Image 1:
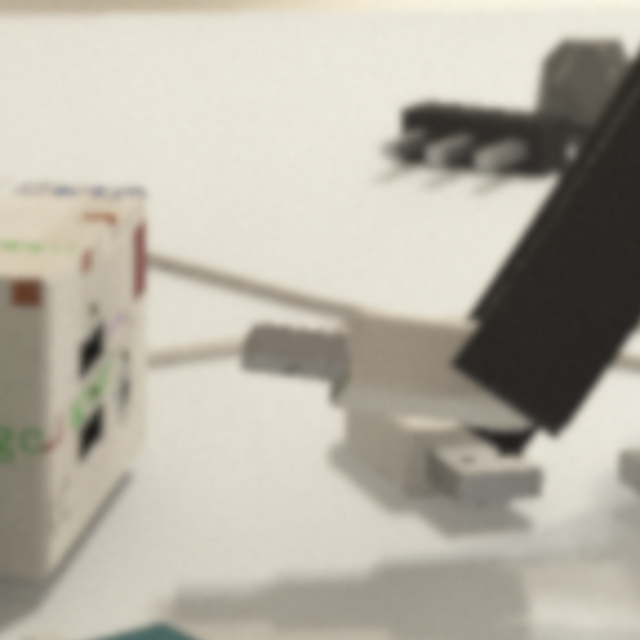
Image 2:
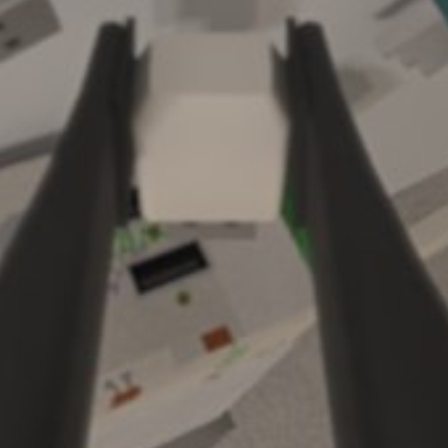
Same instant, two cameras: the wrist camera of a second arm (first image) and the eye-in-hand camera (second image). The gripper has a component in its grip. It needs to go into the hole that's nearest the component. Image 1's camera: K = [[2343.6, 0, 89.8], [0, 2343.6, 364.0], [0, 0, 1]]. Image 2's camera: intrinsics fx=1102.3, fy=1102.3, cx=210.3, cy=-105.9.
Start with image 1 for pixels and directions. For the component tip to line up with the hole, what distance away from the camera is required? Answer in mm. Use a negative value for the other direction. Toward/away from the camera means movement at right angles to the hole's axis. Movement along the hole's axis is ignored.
+0.4

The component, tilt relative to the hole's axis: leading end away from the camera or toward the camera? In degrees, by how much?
Toward, 16°

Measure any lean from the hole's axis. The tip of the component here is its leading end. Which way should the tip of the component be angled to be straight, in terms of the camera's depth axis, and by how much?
Away from the camera, 16°

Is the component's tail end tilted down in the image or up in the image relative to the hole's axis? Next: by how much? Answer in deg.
Down, 4°

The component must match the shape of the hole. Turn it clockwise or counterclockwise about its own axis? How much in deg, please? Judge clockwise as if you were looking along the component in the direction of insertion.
Counterclockwise, 27°

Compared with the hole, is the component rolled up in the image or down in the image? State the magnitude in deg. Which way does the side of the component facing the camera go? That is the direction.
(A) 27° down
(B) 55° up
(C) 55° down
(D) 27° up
D

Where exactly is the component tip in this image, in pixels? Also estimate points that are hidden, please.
(247, 345)

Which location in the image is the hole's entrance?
(92, 350)

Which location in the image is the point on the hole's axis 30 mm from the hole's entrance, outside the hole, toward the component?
(326, 365)

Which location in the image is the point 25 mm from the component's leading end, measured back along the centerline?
(444, 371)

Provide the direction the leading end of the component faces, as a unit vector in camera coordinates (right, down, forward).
[-0.99, -0.13, -0.05]

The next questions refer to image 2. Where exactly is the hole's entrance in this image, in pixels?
(168, 266)

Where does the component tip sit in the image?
(210, 224)

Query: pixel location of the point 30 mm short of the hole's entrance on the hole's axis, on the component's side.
(227, 181)

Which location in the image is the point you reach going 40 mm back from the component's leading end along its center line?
(210, 67)

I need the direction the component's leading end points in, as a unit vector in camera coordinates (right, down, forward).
[0.00, 0.65, 0.76]

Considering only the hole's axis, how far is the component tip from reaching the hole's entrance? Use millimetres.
20.1 mm

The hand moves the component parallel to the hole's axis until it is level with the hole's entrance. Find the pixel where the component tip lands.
(173, 278)

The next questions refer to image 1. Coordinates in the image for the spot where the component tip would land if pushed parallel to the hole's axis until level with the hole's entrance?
(92, 335)
